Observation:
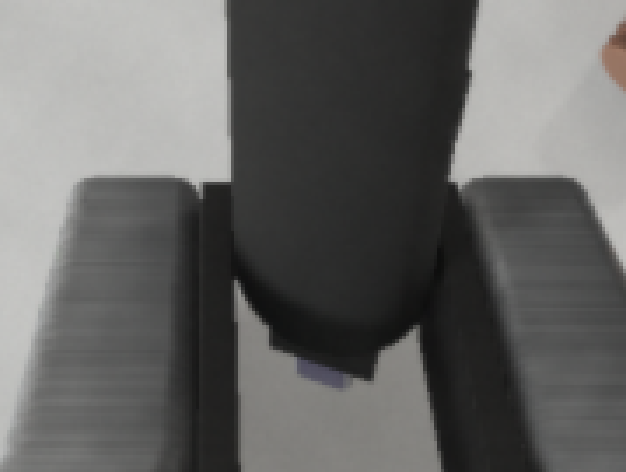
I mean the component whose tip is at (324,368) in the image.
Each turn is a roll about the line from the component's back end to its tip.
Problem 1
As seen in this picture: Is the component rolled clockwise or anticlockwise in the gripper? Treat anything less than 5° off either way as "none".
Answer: Clockwise

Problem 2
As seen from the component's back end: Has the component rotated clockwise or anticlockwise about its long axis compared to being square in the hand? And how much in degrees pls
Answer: Clockwise, 19°

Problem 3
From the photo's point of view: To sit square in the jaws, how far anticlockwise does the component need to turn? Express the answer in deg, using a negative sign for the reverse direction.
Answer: +19

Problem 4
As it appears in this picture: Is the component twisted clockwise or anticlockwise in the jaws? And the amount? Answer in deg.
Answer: Clockwise, 19°
